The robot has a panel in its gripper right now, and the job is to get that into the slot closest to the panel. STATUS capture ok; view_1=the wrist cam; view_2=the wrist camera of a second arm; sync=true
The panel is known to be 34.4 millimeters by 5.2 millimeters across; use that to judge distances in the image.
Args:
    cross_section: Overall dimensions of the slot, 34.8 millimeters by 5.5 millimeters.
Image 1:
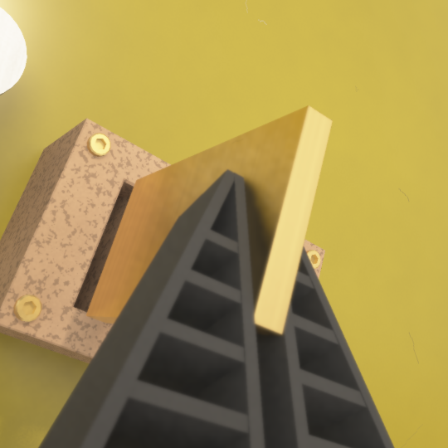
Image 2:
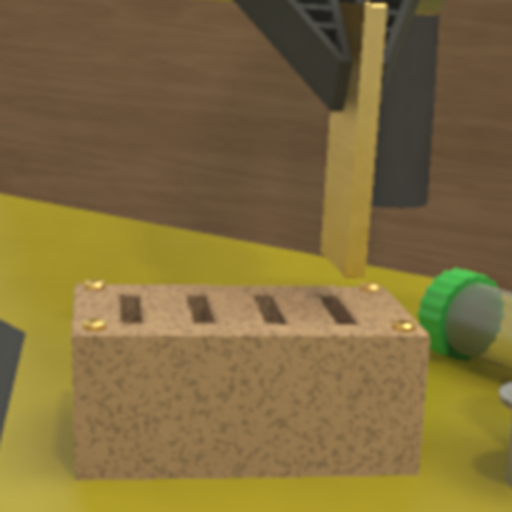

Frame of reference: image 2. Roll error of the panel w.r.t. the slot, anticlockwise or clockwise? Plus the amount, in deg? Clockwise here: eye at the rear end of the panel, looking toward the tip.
1 degree anticlockwise
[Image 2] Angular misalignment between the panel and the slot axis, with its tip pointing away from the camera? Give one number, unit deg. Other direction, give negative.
-1
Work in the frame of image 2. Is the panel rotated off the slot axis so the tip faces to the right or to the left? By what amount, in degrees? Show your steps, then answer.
Tip at [341, 265]
50 mm back along its center line: [356, 70]
If it were straight, that would be at [351, 69]
The difference has a component of 4.4 px to the right
At about 3.93 px/mm, that's 4.4 / 3.93 = 1.1 mm
Its rear end leans asin(1.1 / 50) = 1° that way, so its tip points to the left
Answer: 1 degree left
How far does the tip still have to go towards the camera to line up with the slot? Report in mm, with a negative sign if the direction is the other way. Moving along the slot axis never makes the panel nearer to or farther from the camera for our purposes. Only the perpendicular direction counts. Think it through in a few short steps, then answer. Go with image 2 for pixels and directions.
Image 2: tip at [341, 265], slot at [337, 308]
Image 1: tip at [121, 248], slot at [110, 245]
Let g be the gap along the axis, d the offset away from image 2's camera, and s the offset to the right in image 2
s ≈ 0.6 mm
In image 2 it looks 11.5 mm out along the axis: 0.97 g + 0.23 d = 11.5
In image 1 it looks 2.5 mm out along the axis: 0.39 g - 0.65 d - 0.65 s = 2.5
Solving: g = 11.3 mm, d = 2.3 mm
Answer: 2.3
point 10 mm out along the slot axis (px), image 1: [126, 241]
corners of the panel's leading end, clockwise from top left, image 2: [320, 252], [338, 253], [364, 278], [345, 278]
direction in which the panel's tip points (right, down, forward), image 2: [-0.07, 0.93, 0.35]
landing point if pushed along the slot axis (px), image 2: [339, 306]
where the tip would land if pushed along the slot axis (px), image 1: [103, 252]
